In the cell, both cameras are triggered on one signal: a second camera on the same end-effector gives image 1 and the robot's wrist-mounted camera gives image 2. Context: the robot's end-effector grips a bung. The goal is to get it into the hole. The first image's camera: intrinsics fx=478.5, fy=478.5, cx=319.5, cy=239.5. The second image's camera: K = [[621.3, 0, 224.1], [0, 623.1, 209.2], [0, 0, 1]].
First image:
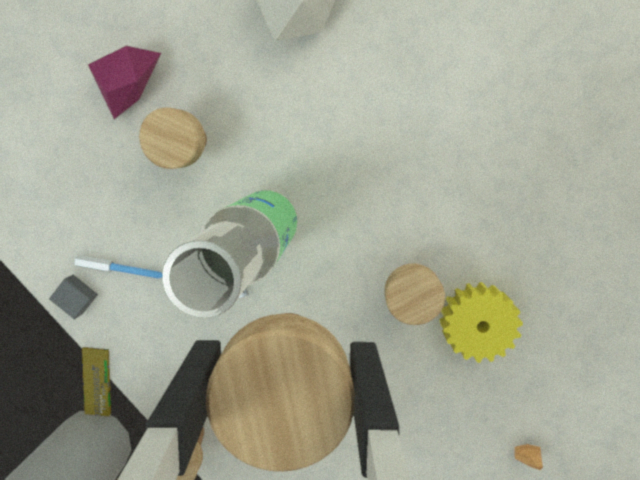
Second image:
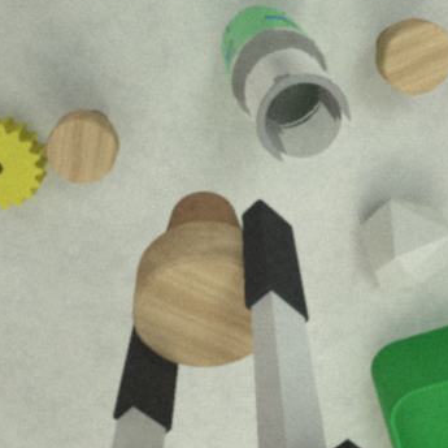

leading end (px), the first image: (288, 342)
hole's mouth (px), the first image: (201, 280)
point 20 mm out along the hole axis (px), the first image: (183, 295)
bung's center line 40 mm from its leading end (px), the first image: (281, 397)
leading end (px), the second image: (203, 220)
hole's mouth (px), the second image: (303, 121)
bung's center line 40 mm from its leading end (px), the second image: (205, 306)
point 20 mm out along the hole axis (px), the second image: (313, 139)
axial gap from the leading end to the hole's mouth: 31.8 mm
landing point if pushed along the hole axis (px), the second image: (202, 180)
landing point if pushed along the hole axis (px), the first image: (299, 309)
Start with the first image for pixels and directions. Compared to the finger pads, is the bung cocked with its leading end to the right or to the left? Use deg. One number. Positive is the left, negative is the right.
+1
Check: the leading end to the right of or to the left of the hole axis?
right
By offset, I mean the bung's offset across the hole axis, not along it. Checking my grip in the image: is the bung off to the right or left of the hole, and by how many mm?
Right, 38.8 mm
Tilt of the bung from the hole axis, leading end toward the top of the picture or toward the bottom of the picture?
down
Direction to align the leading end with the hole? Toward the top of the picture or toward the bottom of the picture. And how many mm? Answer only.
up, 11.3 mm
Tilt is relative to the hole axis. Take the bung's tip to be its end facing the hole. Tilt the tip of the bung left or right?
Right
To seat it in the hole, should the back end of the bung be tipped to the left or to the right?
left
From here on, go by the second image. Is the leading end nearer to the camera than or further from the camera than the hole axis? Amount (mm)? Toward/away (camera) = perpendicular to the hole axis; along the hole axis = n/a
further, 11.4 mm
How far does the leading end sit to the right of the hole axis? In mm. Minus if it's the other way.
-38.7
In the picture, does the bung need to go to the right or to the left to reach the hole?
It needs to go to the right.
